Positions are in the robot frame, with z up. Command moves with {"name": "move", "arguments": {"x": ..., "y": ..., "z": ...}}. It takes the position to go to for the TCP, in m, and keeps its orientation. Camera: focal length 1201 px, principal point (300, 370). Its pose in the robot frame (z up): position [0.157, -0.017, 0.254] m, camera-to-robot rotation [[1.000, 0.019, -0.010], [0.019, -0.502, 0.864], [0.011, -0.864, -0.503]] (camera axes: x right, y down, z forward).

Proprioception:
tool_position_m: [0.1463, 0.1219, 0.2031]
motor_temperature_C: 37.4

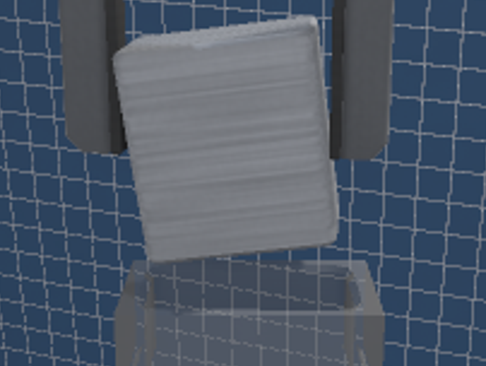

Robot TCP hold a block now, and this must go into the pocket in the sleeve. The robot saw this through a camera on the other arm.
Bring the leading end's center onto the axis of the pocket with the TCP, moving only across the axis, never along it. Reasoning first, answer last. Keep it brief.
Now at [0.1463, 0.1219, 0.2031]
Move by [0.0007, -0.0073, 0.0013]
x: 0.1463 + 0.0007 = 0.1470
y: 0.1219 - 0.0073 = 0.1146
z: 0.2031 + 0.0013 = 0.2044
Final answer: {"name": "move", "arguments": {"x": 0.1470, "y": 0.1146, "z": 0.2044}}
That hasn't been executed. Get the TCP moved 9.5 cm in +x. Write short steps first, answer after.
Now at [0.1463, 0.1219, 0.2031]
Move by [0.0950, 0.0000, 0.0000]
x: 0.1463 + 0.0950 = 0.2413
y: 0.1219 + 0.0000 = 0.1219
z: 0.2031 + 0.0000 = 0.2031
Final answer: {"name": "move", "arguments": {"x": 0.2413, "y": 0.1219, "z": 0.2031}}
